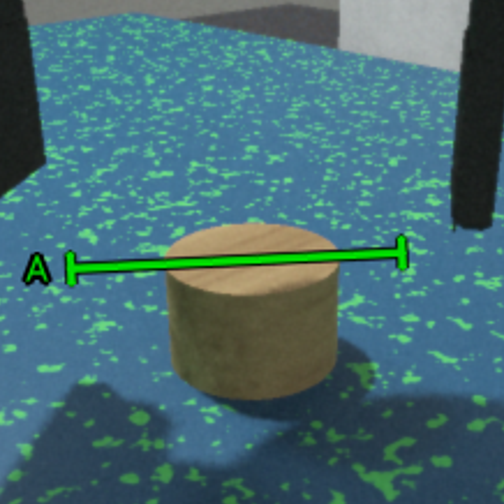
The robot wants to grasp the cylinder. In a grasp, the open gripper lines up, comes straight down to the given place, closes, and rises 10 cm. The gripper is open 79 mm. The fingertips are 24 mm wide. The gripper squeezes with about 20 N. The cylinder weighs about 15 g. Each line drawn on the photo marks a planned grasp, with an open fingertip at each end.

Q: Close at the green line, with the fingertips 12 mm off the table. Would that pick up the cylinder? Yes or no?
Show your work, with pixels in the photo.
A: Open fingertips: [70, 268] and [402, 252]
Way in: clear.
The fingers overlap it by 12 mm from their tips.
They only catch its edge, so the first finger pushes it aside.
Answer: No
